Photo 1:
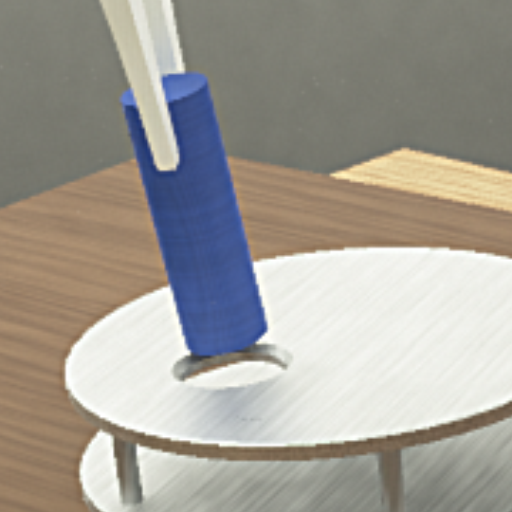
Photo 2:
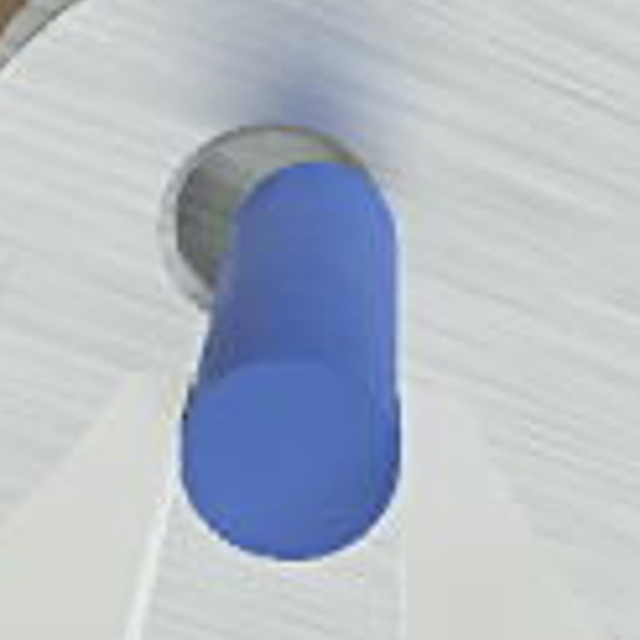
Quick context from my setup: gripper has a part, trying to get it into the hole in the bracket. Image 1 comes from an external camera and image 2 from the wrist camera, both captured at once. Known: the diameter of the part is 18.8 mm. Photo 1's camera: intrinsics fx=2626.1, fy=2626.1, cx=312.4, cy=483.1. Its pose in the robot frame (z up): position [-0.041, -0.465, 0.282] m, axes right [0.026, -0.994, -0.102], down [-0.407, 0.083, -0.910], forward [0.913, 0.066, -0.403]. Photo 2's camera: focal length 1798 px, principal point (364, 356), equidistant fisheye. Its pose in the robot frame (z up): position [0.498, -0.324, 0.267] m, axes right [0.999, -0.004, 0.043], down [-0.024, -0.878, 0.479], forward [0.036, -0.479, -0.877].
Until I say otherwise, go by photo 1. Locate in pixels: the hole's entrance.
(232, 364)
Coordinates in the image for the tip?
(226, 336)
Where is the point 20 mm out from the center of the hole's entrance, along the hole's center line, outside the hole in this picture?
(221, 278)
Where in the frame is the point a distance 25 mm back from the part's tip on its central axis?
(200, 232)
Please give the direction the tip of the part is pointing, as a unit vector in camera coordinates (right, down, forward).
[0.21, 0.87, 0.44]
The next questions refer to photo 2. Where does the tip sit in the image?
(314, 241)
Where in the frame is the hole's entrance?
(271, 231)
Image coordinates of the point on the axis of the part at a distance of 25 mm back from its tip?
(305, 320)
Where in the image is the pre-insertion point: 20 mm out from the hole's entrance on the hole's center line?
(271, 309)
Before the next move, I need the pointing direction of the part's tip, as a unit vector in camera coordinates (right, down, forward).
[0.01, -0.38, 0.93]
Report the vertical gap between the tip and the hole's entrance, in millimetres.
4.9
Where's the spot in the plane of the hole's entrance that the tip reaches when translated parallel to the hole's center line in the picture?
(313, 223)
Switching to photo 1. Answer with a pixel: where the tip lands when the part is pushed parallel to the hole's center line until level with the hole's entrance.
(229, 356)
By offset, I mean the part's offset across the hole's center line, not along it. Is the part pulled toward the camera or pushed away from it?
pushed
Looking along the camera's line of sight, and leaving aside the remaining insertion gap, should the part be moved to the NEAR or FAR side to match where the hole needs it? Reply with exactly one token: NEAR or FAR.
NEAR
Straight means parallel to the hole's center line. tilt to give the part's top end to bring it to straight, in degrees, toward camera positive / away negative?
-2°
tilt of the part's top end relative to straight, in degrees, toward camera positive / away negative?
+2°
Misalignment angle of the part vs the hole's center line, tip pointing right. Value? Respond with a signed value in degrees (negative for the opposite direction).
+7
